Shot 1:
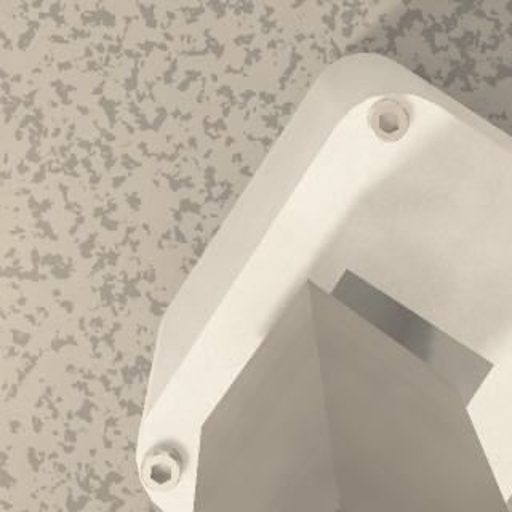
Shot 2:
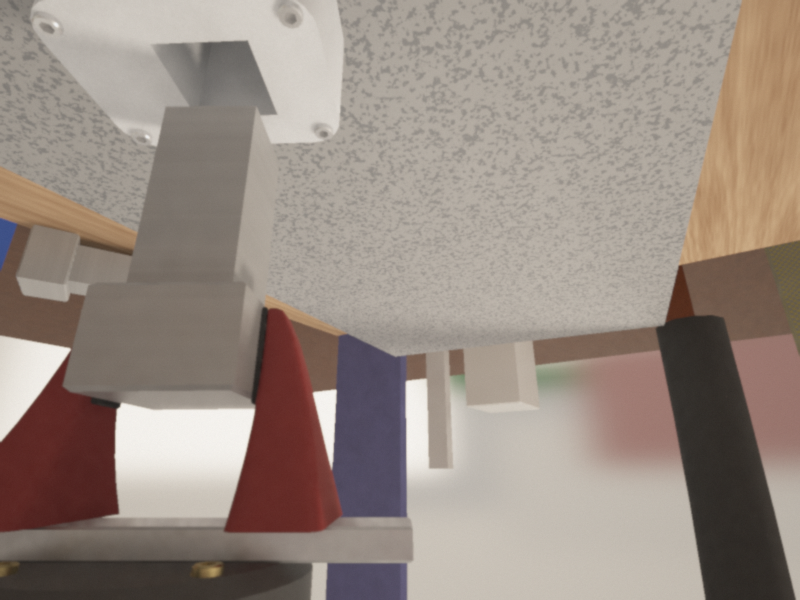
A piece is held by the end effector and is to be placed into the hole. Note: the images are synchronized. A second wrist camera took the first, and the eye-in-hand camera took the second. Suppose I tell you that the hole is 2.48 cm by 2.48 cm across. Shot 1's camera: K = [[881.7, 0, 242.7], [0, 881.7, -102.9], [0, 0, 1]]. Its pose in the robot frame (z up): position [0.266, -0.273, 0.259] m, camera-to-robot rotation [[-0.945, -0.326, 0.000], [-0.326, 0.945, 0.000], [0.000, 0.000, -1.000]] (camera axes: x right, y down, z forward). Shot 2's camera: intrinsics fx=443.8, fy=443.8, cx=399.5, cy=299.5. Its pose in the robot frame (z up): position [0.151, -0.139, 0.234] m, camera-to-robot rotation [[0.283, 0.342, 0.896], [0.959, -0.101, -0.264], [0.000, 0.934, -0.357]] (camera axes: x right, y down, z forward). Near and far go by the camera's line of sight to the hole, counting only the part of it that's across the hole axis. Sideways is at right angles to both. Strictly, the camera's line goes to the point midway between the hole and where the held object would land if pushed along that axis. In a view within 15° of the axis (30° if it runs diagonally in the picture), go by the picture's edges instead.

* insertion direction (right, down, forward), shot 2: [0.00, -0.93, 0.36]
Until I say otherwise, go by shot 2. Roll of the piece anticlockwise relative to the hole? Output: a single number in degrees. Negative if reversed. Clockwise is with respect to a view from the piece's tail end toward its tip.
-2
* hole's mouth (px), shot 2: [219, 82]
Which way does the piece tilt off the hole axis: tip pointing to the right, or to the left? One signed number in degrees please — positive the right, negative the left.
-1
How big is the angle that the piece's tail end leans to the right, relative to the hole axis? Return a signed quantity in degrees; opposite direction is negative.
1
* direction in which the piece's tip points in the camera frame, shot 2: [-0.01, -0.94, 0.35]
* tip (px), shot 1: [328, 405]
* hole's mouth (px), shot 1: [372, 390]
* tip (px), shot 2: [227, 137]
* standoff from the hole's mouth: 11.4 mm
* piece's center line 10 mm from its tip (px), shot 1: [336, 455]
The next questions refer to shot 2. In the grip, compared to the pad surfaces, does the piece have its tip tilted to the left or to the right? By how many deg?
1 degree left
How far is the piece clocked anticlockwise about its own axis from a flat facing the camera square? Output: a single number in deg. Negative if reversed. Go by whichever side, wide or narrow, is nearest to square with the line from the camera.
25
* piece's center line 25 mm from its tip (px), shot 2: [215, 214]
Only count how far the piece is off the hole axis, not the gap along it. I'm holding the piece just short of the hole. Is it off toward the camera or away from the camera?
It's off away from the camera.
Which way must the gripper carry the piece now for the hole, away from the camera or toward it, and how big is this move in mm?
Toward the camera, 7.3 mm.
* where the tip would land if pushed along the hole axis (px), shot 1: [320, 359]
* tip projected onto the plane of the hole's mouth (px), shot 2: [232, 106]
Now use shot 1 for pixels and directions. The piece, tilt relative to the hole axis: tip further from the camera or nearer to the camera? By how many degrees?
0 degrees
